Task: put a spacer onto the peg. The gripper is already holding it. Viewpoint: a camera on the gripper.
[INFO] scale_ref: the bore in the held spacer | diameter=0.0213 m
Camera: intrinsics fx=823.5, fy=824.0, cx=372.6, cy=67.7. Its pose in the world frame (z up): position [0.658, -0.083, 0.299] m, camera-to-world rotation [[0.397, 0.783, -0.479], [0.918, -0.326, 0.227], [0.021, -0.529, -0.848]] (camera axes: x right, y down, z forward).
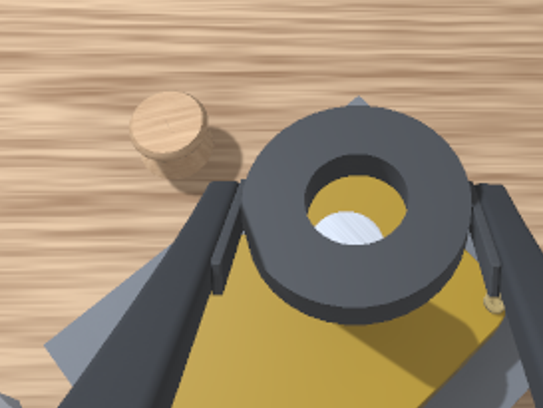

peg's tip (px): (345, 247)
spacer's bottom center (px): (357, 218)
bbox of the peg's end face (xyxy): [307, 211, 384, 285]
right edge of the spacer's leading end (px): (467, 215)
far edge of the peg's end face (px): (345, 211)
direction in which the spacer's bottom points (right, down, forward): [0.01, 0.64, 0.77]
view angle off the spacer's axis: 29.2°
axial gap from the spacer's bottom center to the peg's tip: 44.2 mm
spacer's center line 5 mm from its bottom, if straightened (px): (357, 209)
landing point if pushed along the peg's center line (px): (356, 283)
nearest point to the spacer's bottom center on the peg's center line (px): (344, 177)
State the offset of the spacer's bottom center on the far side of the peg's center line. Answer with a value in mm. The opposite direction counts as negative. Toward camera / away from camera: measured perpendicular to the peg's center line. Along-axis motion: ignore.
-9.4
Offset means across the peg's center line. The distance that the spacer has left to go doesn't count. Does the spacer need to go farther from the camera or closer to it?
Farther from the camera, by 9.4 mm.
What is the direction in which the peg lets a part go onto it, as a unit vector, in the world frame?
[0.00, 0.00, -1.00]
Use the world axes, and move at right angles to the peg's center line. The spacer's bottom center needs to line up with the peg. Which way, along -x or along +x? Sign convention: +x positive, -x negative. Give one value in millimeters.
-9.7
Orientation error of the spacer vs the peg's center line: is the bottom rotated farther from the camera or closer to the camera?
closer
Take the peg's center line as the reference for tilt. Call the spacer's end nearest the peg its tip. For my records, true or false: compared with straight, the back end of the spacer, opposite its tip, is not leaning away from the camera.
False
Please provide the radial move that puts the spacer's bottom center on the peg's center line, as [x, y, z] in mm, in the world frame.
[-9.7, 1.0, 0.0]
